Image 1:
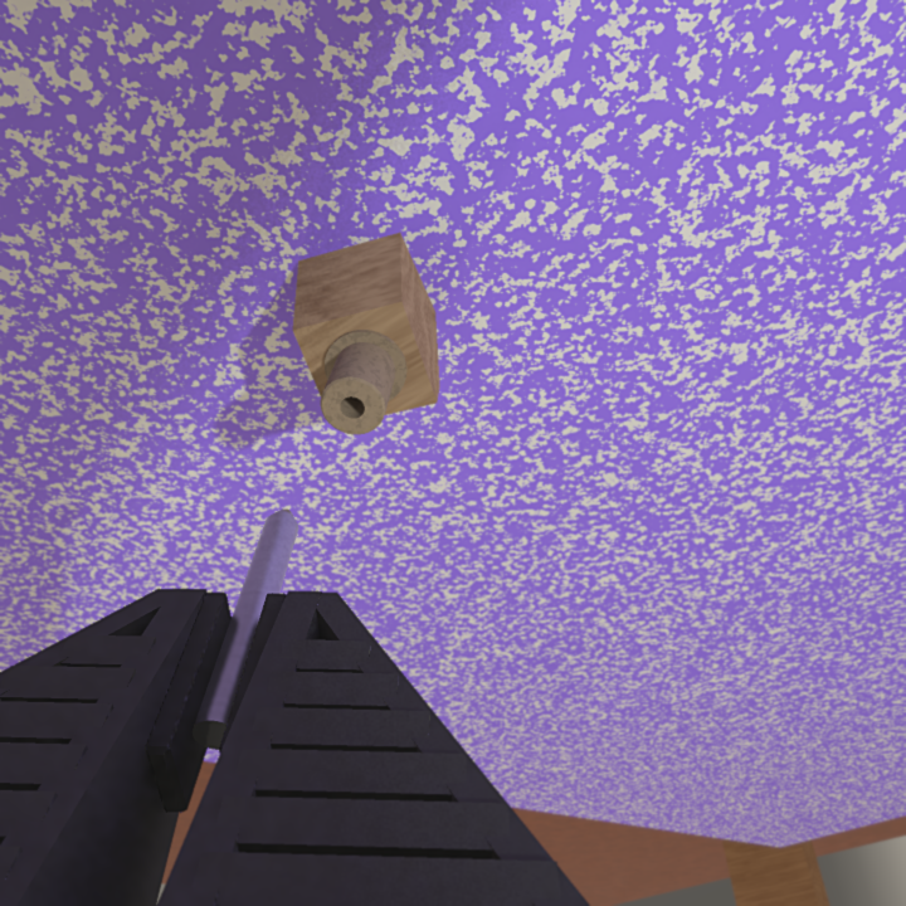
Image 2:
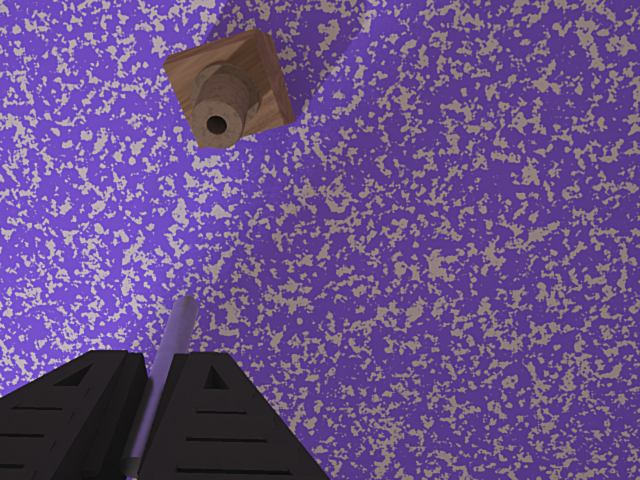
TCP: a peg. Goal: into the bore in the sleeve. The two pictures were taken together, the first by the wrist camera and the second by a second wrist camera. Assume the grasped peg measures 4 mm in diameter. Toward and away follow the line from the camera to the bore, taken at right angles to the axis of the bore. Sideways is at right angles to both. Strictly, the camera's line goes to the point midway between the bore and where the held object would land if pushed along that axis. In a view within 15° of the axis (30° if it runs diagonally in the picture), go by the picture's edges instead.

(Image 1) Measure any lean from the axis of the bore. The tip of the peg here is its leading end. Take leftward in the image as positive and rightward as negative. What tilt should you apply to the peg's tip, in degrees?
-2.3°
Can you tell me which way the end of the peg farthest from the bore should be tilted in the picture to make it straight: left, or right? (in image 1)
Left
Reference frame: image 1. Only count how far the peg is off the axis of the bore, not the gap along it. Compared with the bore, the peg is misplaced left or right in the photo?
Left
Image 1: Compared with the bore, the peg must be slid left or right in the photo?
Right
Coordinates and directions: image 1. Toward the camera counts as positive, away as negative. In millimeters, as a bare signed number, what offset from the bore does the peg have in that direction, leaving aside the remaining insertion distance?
8.8
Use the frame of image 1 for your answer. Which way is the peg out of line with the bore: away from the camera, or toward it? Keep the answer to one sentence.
It is out of line toward the camera.
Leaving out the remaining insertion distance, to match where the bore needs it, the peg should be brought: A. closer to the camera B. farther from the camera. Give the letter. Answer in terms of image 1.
B
